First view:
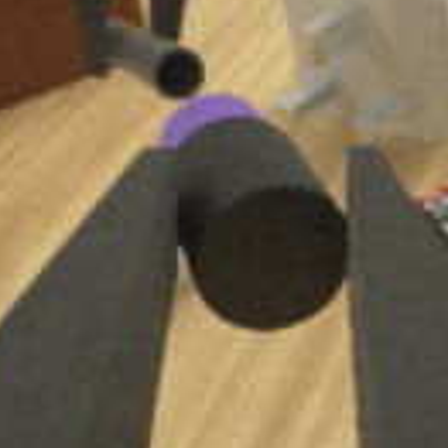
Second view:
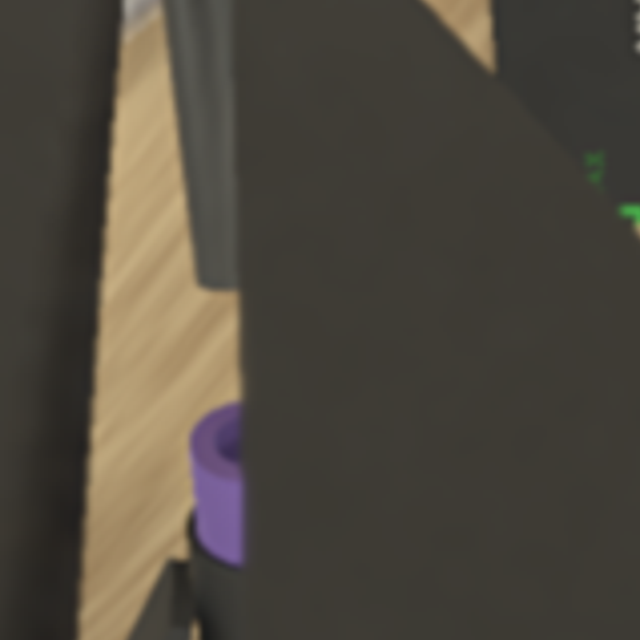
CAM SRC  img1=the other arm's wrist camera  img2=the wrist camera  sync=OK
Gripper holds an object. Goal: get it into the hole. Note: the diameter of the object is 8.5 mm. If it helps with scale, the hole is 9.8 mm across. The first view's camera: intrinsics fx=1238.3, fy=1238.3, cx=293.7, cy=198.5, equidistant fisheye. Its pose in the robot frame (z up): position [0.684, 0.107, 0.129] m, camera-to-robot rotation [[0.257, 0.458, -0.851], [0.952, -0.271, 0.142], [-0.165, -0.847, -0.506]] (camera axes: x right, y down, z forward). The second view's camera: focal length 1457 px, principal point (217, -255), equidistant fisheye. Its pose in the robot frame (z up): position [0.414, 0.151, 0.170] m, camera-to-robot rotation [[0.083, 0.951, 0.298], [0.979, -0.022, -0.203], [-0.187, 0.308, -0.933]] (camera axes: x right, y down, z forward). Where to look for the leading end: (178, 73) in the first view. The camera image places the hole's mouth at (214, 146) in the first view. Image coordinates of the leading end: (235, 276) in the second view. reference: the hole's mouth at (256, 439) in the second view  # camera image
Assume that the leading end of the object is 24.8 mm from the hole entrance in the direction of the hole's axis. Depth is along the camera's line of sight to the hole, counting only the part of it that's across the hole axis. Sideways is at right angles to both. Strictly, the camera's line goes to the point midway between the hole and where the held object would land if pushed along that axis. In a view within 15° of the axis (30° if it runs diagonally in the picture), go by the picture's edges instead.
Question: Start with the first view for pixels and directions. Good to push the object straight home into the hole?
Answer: No. Tilt the object's rear end 7 degrees to the right and 9 degrees toward the viewer, pivoting on its leading end. Shift the object 3.0 mm away from the viewer. Then push it straight in.
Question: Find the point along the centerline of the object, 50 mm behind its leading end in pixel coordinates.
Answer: (129, 48)
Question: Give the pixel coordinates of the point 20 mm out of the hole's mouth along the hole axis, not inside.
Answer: (190, 100)
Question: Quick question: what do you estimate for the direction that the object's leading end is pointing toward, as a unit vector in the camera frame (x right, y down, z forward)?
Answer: [0.28, 0.20, -0.94]
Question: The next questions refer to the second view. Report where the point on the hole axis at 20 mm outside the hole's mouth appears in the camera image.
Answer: (246, 297)
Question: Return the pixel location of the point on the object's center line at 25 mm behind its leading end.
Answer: (208, 45)
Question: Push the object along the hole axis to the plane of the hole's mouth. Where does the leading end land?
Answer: (249, 455)
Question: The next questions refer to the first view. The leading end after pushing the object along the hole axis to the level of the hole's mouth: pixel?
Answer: (207, 127)
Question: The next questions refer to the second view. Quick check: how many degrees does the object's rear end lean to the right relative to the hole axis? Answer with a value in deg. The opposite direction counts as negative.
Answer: -2
